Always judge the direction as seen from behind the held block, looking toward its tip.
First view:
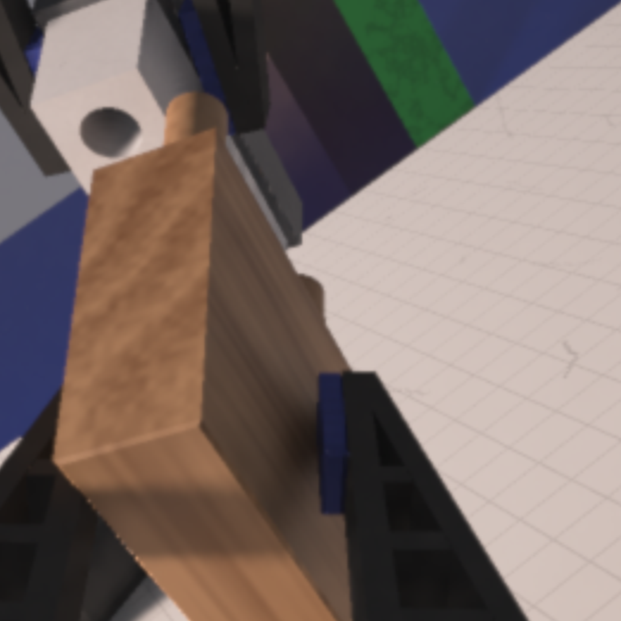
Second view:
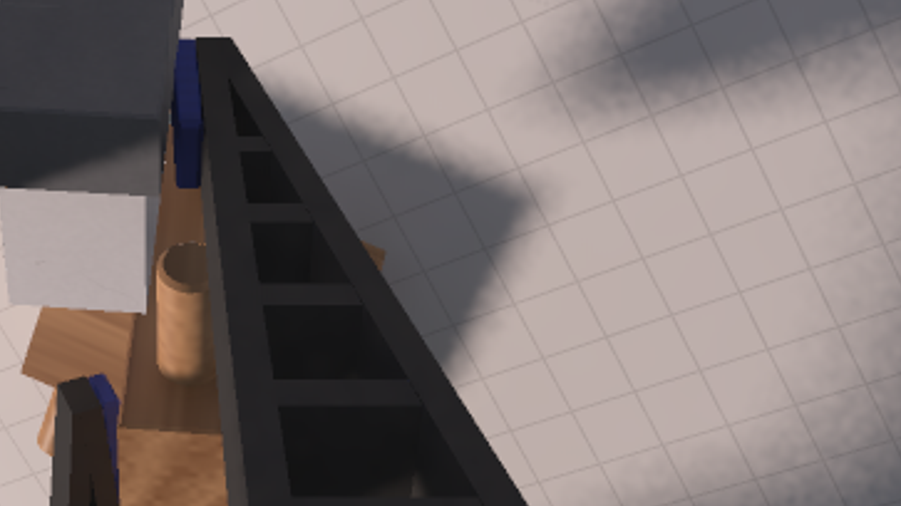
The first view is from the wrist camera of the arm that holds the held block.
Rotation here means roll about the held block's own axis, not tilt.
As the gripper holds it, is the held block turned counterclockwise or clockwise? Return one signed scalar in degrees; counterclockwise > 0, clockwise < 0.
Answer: 24

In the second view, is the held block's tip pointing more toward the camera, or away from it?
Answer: toward

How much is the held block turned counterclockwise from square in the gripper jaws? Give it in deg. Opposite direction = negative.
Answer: 24
